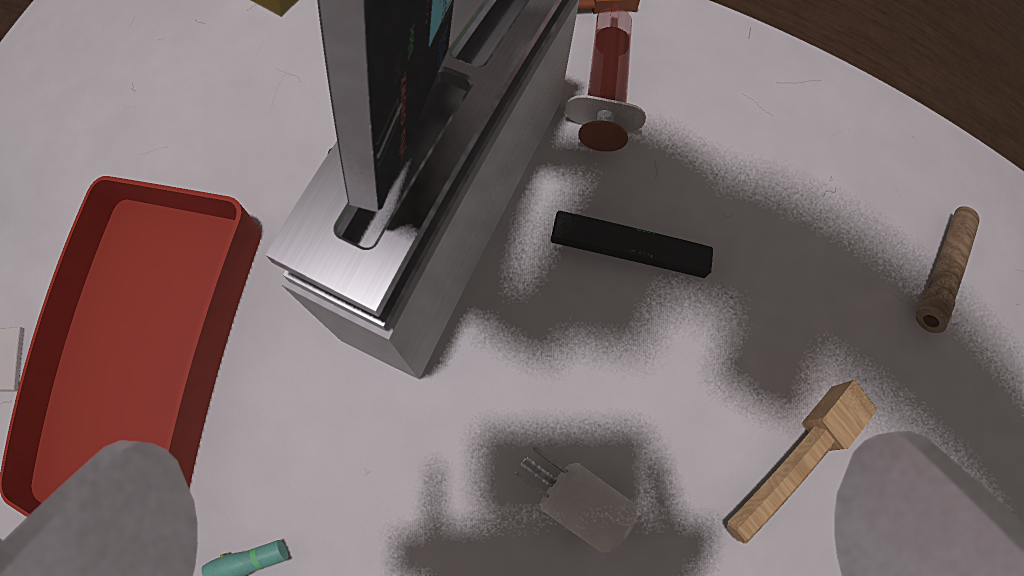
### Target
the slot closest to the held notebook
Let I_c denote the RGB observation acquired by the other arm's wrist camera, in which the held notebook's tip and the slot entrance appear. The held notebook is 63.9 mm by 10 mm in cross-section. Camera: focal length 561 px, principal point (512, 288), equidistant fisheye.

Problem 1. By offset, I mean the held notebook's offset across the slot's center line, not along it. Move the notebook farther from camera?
No
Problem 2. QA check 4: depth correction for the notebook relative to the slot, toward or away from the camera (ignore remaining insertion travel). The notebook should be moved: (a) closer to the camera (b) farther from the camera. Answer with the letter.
a
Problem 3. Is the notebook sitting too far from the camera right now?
Yes
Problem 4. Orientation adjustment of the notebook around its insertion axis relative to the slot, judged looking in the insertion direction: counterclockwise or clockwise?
clockwise
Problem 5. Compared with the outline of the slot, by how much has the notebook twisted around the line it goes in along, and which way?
Anticlockwise, 11°.
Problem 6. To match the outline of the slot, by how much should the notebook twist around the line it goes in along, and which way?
Clockwise, 11°.
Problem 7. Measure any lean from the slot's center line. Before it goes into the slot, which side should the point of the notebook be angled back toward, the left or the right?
It should be angled back toward the right.
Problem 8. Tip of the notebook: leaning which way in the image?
Left
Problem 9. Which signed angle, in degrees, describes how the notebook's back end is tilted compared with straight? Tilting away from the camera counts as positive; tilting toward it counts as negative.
+4°
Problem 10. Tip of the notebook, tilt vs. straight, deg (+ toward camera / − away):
4°
